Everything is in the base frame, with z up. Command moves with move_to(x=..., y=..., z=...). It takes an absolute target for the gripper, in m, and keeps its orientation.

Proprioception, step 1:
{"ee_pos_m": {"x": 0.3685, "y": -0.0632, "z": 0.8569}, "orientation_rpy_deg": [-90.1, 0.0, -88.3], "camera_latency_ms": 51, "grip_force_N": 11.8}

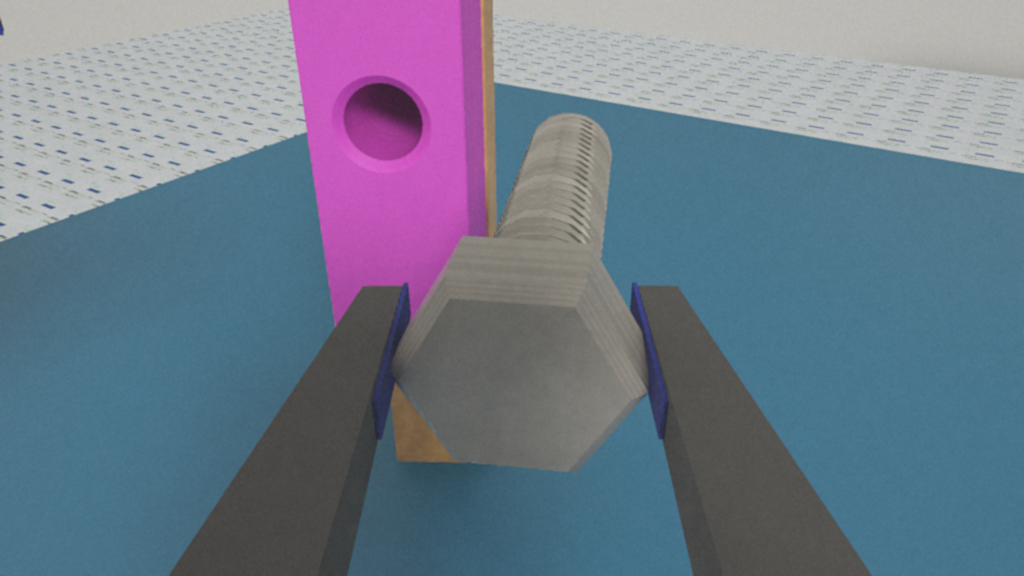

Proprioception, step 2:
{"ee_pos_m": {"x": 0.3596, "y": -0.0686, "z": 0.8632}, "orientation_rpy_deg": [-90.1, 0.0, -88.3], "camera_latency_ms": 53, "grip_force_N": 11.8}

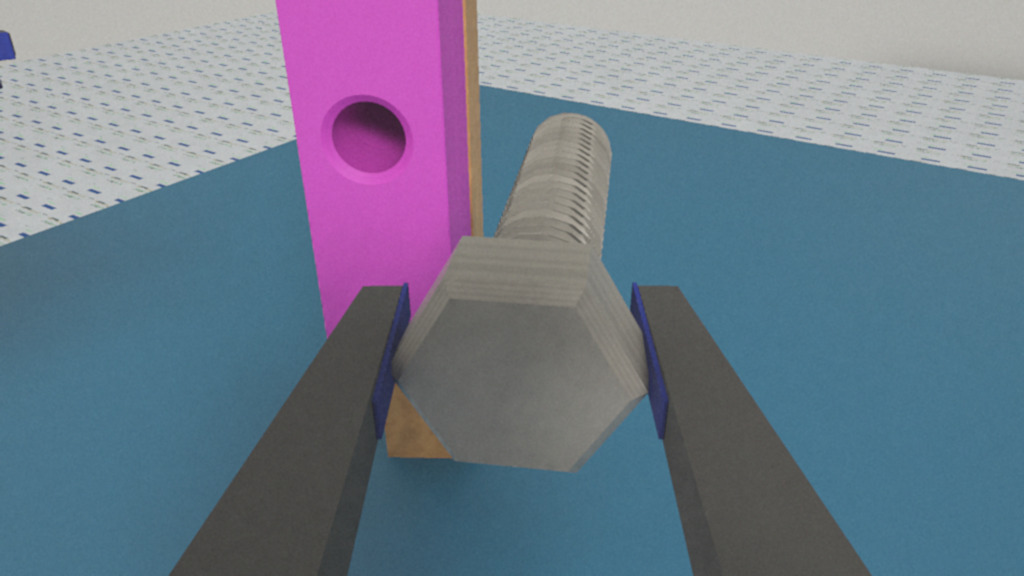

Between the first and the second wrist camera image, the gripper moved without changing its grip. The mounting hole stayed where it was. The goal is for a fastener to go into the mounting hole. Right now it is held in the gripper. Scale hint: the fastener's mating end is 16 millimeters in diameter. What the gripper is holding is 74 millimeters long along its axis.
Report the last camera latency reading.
53 ms
